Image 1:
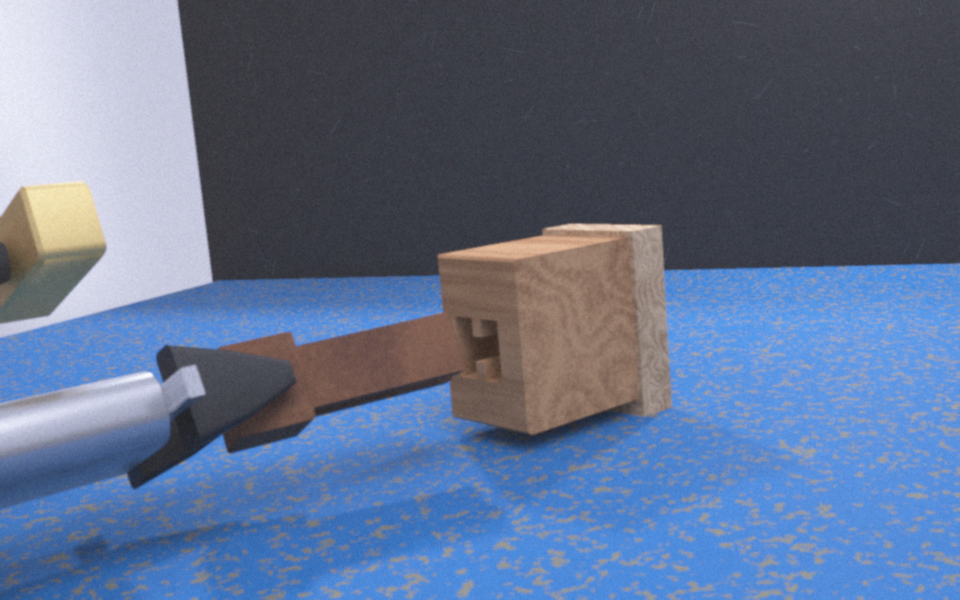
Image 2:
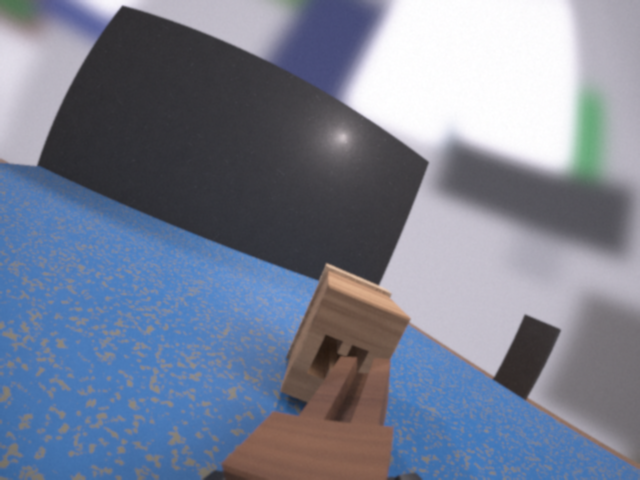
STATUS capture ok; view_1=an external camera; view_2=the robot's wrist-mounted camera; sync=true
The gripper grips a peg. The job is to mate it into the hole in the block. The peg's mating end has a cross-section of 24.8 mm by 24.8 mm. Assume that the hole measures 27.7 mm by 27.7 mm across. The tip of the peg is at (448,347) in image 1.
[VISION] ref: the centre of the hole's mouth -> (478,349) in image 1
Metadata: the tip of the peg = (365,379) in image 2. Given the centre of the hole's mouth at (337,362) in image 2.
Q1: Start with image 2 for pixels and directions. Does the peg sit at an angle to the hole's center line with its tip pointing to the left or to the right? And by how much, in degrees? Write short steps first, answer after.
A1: Tip at (365,379)
50 mm back along its center line: (343,435)
If it were straight, that would be at (381,441)
The difference has a component of 36.4 px to the left
At about 2.87 px/mm, that's 36.4 / 2.87 = 12.7 mm
Its back end leans asin(12.7 / 50) = 15° that way, so its tip points to the right
Final answer: right, 15°

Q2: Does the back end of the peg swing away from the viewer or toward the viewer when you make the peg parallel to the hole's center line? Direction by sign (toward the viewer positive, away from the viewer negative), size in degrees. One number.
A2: -6

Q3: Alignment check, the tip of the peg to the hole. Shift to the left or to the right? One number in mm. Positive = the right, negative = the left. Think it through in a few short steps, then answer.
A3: Tip at (365,379), hole at (337,362)
Gap along the axis ≈ 25.3 mm
Pushed straight in, it lands at (359,359)
Its miss has a component of 22.3 px to the right
Scale that way ≈ 1.71 px/mm
Offset = 22.3 / 1.71 = 13.0 mm
Final answer: -13.0

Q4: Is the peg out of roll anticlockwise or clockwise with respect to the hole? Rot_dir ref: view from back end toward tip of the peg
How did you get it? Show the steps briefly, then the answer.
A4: Across its tip, its midline runs from (343,377) to (387,380)
Matched to the hole, that would run from (345,369) to (384,388)
So it's rolled about 25° anticlockwise
Final answer: anticlockwise
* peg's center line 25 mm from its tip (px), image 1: (393,361)
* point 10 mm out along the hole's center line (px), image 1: (461,354)
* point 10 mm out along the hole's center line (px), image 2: (338,370)
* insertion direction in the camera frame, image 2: [0.02, -0.01, 1.00]
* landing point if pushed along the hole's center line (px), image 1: (494,336)
